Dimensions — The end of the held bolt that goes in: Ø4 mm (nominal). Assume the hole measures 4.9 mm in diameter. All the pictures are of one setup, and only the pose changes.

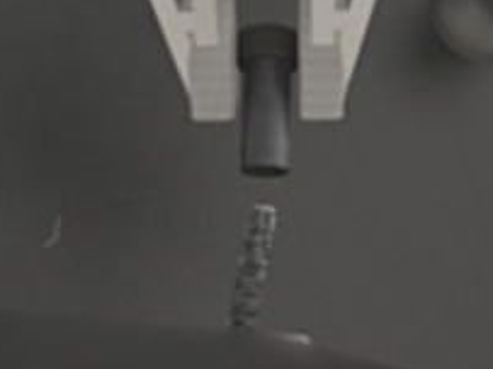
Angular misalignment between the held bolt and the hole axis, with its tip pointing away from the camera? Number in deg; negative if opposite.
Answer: +5
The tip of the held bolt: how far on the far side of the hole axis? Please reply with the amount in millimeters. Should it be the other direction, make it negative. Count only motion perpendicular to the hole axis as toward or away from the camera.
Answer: -11
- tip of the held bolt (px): [263, 209]
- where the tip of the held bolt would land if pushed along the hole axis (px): [265, 151]
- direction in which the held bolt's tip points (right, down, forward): [0.17, -0.86, 0.47]

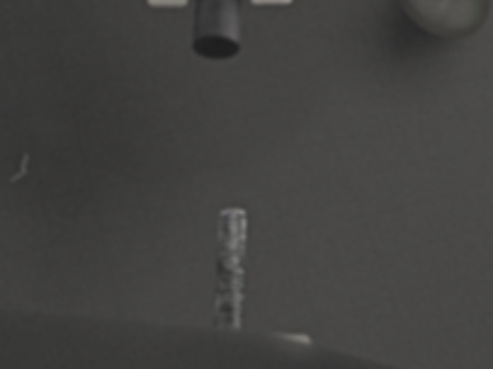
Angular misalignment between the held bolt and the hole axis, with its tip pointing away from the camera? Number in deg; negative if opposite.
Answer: +9
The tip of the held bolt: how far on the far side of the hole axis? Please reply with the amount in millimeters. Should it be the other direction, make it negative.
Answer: -2
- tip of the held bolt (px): [232, 214]
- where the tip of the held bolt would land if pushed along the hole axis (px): [239, 44]
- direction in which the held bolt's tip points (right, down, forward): [-0.01, -0.78, 0.63]

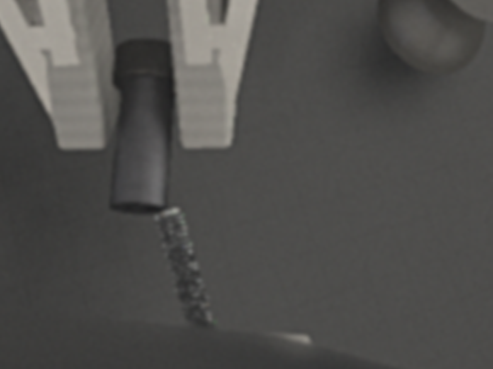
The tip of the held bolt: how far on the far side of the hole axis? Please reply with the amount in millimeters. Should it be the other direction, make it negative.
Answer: -1
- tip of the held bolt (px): [167, 214]
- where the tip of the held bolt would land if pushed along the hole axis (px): [168, 208]
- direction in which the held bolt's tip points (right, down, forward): [-0.34, -0.88, 0.34]

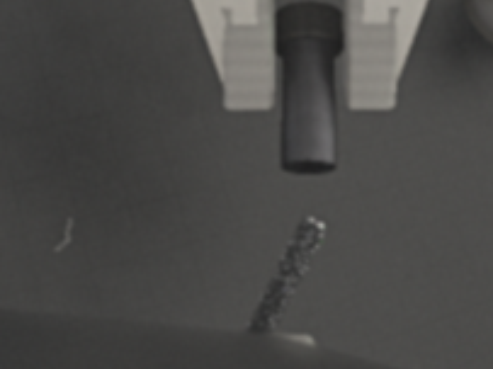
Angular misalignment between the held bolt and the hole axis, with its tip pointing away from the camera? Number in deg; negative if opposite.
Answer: +1
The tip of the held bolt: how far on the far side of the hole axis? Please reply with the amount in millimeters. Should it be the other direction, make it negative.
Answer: +2
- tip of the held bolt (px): [314, 223]
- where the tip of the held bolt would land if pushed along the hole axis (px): [314, 170]
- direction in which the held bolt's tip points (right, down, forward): [0.46, -0.81, 0.36]

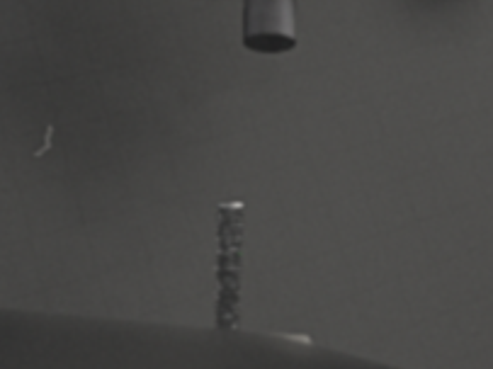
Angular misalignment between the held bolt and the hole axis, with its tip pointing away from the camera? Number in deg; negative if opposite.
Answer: -4
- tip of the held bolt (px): [230, 204]
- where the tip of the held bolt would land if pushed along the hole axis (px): [234, 42]
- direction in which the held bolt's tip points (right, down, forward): [0.00, -0.95, 0.31]

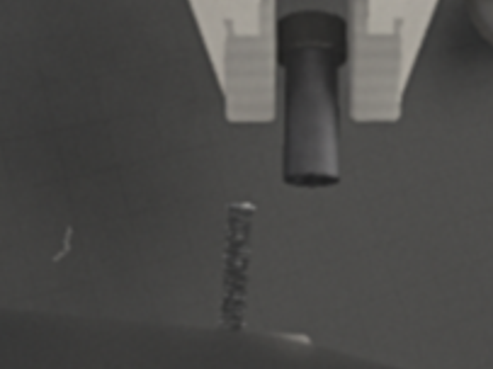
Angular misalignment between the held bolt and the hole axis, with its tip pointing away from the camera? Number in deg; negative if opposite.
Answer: -8
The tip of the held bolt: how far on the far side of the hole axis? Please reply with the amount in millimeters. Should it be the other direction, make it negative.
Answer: 0
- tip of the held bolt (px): [240, 204]
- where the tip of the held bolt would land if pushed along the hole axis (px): [241, 179]
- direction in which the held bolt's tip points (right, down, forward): [0.06, -0.96, 0.26]

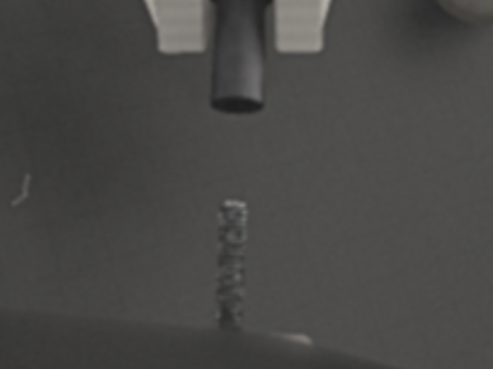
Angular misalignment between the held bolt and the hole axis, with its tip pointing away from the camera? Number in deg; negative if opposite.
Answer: 0
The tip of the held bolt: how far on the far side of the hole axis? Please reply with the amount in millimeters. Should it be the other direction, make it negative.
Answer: 0
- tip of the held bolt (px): [233, 205]
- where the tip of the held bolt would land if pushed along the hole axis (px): [237, 105]
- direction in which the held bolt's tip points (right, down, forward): [0.01, -0.92, 0.40]

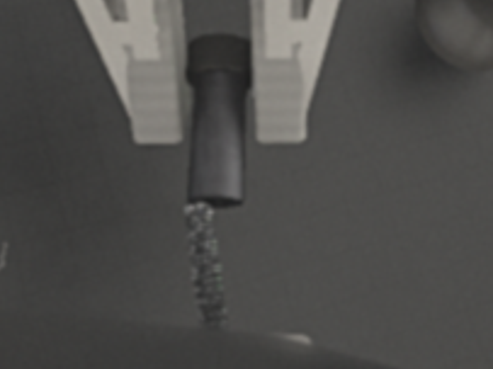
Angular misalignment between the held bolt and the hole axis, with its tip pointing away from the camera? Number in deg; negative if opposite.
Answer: +2
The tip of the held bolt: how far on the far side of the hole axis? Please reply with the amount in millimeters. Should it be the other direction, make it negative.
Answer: 0
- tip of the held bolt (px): [197, 207]
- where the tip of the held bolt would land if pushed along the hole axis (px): [198, 202]
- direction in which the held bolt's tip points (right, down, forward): [-0.18, -0.90, 0.39]
